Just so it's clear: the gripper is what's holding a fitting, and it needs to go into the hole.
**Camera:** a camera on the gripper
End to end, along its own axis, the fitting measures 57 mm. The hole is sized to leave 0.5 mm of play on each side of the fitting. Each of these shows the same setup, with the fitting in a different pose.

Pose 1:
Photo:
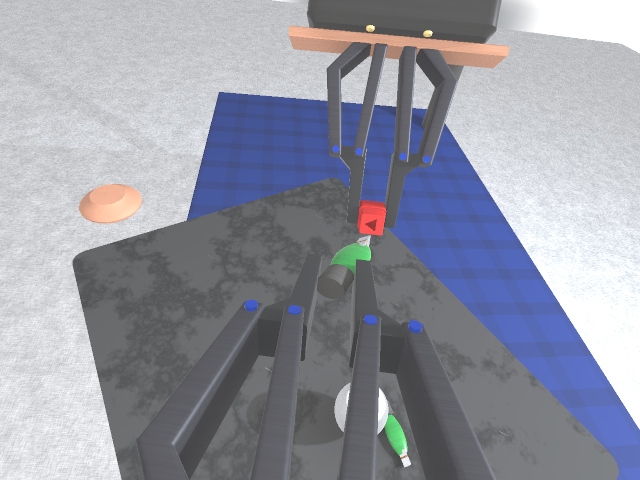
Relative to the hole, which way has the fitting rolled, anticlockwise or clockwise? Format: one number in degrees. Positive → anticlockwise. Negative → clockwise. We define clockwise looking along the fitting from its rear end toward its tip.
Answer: 0
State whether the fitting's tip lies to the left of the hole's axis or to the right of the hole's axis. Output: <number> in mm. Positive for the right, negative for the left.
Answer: -3.8
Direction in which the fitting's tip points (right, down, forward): [0.39, -0.36, 0.85]

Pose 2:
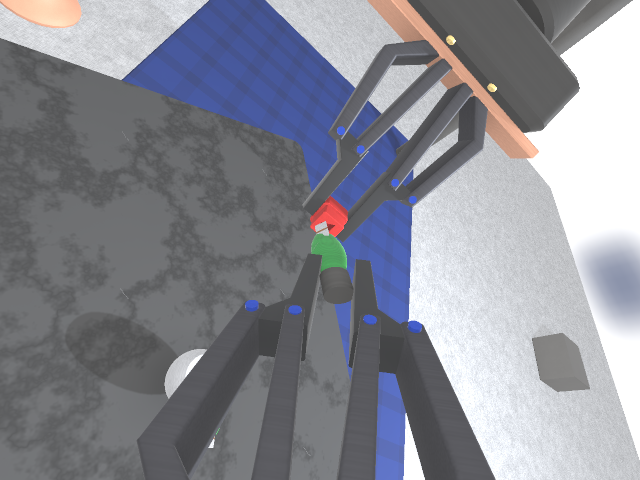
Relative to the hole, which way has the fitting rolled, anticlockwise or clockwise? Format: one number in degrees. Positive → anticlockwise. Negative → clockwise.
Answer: 37
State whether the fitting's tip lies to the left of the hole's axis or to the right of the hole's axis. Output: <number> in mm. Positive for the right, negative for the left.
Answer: -3.1
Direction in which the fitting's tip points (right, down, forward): [-0.13, -0.54, 0.83]

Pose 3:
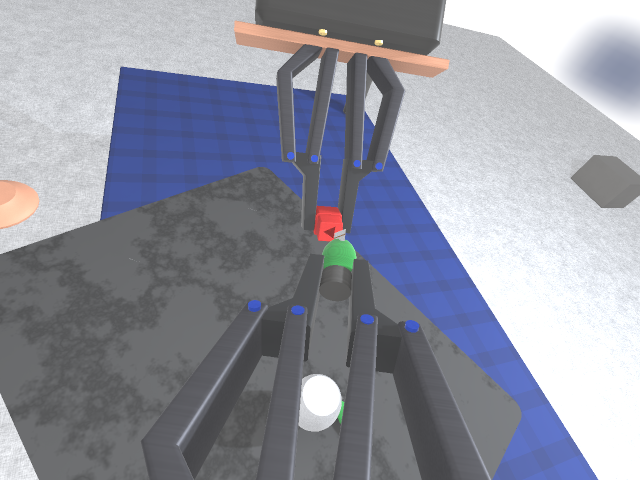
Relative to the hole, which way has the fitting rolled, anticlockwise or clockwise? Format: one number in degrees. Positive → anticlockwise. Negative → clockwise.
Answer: 3
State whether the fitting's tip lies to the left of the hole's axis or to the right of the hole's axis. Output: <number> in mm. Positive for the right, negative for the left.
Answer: 6.0
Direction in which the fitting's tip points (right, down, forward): [0.11, -0.44, 0.89]

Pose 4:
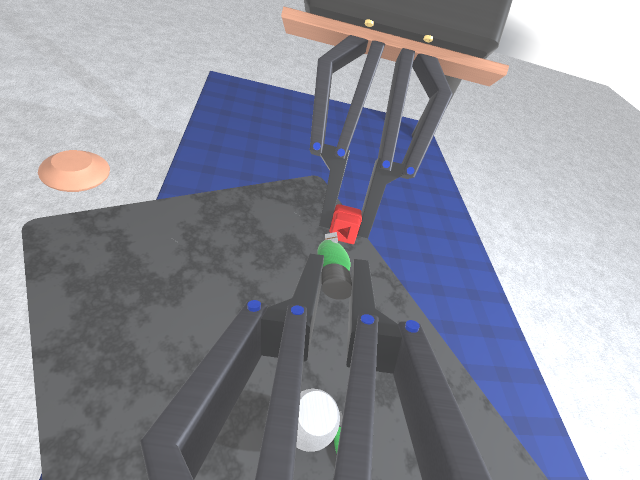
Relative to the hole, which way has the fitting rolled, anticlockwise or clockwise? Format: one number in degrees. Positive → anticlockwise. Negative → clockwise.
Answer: -5
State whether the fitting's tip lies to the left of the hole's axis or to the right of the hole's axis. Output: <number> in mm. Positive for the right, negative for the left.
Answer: -7.5
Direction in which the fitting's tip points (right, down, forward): [-0.02, -0.40, 0.92]
